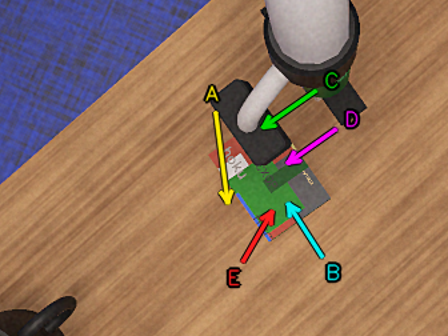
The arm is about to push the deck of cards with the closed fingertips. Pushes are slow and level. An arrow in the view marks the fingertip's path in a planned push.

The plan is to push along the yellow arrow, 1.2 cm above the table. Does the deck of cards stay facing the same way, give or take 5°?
No.
